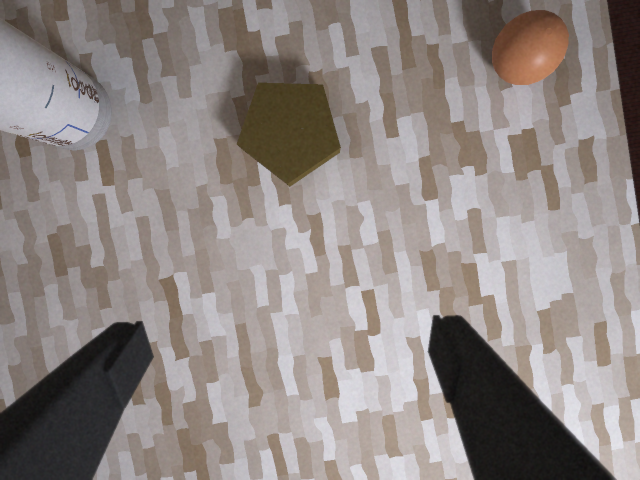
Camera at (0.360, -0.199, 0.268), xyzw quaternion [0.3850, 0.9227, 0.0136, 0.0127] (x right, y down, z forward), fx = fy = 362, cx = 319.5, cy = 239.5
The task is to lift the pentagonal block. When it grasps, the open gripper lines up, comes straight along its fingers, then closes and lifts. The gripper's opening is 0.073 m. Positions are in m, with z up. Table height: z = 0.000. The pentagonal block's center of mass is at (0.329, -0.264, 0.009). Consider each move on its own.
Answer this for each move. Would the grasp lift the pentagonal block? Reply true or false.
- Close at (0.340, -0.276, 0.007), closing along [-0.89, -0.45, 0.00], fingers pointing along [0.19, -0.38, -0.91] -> true
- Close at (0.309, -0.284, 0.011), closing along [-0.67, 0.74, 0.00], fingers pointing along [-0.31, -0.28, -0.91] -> true
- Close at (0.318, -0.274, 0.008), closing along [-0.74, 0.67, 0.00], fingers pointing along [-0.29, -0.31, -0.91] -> true
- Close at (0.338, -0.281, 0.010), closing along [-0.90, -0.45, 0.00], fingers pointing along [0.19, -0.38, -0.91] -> true
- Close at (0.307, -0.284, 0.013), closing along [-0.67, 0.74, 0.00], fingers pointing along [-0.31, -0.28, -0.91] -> true
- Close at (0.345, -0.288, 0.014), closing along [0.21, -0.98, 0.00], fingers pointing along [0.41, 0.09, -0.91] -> false
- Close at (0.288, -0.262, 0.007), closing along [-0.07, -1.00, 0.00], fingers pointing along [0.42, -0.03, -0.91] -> false
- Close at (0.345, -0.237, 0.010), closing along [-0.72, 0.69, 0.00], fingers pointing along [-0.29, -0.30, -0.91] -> false
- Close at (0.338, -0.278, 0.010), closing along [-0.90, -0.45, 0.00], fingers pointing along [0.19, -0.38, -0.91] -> true
